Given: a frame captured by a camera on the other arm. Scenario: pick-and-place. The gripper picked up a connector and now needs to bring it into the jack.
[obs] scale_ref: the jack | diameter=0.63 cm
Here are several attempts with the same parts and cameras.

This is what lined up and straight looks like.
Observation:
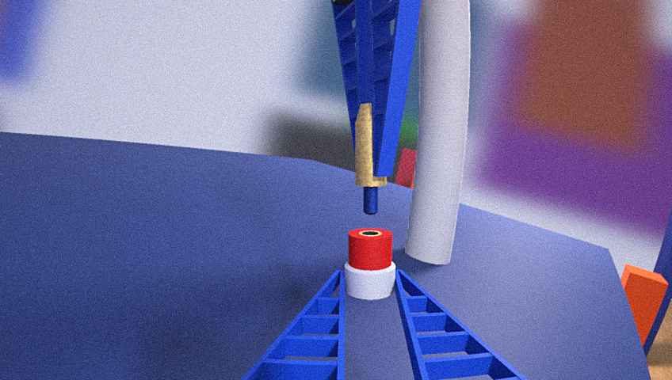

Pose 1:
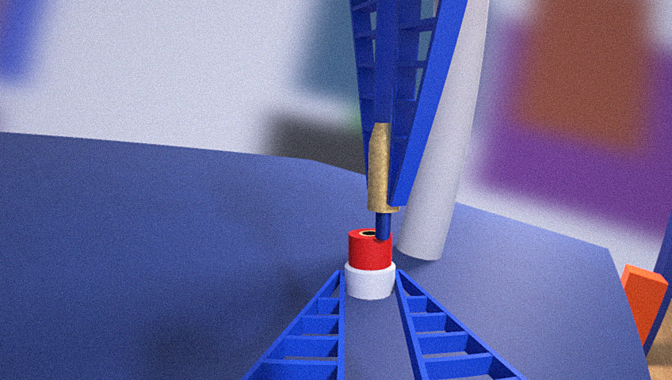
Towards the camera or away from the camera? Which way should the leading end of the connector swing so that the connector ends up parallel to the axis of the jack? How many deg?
3° towards
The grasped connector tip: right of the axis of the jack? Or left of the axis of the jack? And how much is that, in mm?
4.5 mm right
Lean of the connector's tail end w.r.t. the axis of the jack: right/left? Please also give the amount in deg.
1° right
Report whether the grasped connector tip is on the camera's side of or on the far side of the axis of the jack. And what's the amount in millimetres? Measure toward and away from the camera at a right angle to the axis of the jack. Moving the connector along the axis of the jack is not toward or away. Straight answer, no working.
8.9 mm to the camera's side
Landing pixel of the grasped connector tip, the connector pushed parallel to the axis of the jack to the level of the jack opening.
[382, 239]
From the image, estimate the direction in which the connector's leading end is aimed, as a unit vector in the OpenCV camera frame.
[-0.01, 0.98, 0.17]

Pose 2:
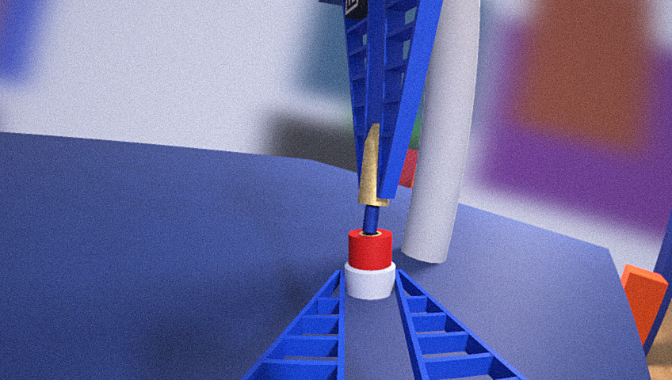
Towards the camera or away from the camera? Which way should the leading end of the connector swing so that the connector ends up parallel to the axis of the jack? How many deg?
8° away
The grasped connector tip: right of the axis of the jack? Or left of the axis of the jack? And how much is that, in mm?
0.5 mm left
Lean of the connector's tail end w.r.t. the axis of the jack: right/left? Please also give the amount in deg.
7° right
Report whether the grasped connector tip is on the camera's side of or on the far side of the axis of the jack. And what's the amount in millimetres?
2.6 mm to the camera's side
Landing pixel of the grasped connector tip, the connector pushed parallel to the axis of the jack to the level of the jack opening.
[369, 235]
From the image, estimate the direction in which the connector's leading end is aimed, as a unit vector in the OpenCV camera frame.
[-0.12, 0.99, 0.00]

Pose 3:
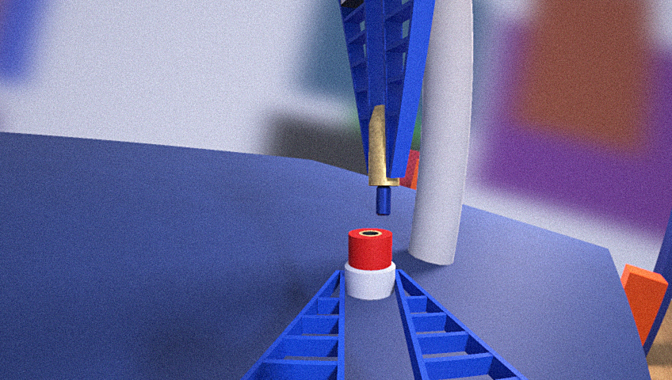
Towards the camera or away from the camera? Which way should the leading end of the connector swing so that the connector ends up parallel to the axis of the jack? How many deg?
9° away
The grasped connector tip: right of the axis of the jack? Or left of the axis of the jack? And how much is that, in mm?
4.7 mm right
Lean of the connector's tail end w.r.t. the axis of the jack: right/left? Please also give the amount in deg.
0°
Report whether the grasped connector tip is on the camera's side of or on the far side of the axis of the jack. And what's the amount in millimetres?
2.1 mm to the camera's side
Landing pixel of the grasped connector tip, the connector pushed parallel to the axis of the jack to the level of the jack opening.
[382, 234]
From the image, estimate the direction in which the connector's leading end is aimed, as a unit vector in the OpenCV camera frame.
[-0.02, 1.00, -0.03]

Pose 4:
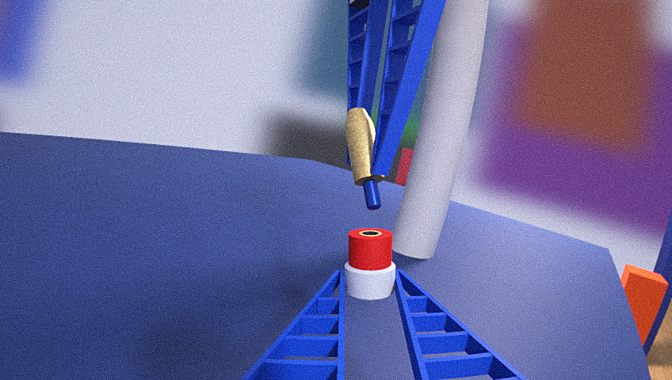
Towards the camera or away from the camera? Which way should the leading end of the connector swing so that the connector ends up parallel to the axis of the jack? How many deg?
24° away
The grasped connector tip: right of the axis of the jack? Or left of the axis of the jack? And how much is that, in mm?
1.5 mm right
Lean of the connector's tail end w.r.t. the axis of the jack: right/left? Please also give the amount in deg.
11° left
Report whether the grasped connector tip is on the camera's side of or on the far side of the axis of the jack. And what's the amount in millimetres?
2.2 mm to the camera's side
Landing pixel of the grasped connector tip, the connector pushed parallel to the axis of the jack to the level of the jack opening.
[374, 234]
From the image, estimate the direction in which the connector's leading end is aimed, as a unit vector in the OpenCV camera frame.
[0.15, 0.94, -0.30]

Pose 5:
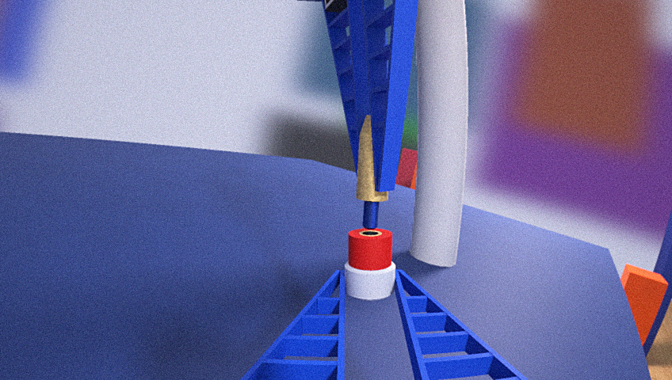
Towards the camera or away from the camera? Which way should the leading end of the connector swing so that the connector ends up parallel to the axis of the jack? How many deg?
1° away
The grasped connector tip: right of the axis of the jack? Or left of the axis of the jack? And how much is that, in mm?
0.3 mm left
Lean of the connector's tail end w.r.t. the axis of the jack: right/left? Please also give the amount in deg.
3° right
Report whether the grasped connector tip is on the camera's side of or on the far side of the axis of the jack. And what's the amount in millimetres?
4.7 mm to the camera's side
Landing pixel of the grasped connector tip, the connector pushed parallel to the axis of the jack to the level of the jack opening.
[369, 236]
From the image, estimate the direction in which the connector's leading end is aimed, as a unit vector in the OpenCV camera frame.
[-0.05, 0.99, 0.12]

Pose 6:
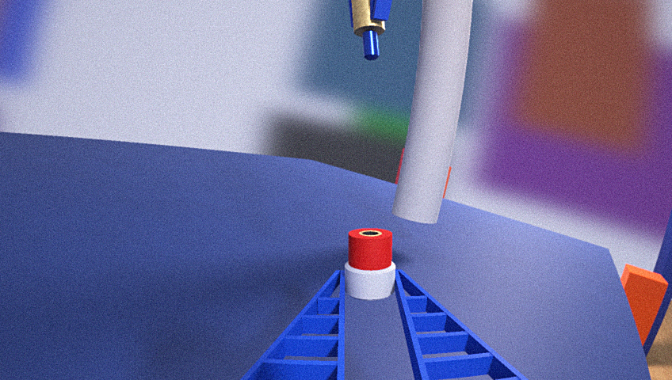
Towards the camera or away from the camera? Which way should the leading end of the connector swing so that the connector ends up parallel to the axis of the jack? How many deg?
7° away
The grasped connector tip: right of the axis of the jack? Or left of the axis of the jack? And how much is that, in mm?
0.5 mm right
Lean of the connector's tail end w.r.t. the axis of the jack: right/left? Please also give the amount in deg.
4° left
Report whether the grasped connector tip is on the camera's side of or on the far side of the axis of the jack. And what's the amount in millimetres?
1.8 mm to the camera's side
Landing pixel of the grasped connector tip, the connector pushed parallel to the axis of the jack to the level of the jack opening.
[371, 234]
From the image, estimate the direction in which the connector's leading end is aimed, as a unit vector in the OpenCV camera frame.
[0.06, 1.00, 0.01]

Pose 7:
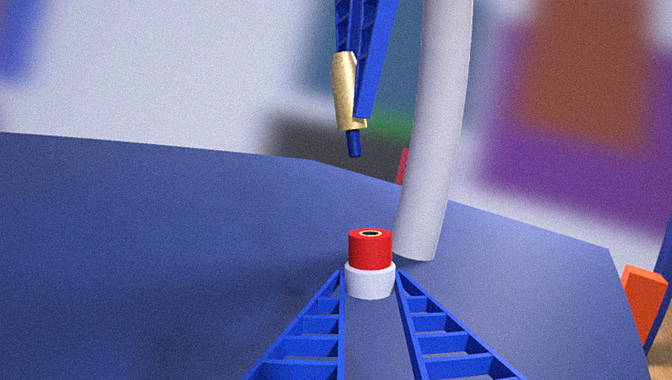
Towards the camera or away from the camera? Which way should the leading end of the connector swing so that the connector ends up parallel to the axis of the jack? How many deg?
3° towards
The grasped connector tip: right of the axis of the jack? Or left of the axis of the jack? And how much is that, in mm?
5.8 mm left
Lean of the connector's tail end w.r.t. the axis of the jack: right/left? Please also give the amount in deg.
6° left
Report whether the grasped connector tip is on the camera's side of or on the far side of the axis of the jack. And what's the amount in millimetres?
7.5 mm to the far side
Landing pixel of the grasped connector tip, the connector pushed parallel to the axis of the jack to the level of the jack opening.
[355, 228]
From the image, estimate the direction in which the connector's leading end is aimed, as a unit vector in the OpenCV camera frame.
[0.12, 0.98, 0.17]
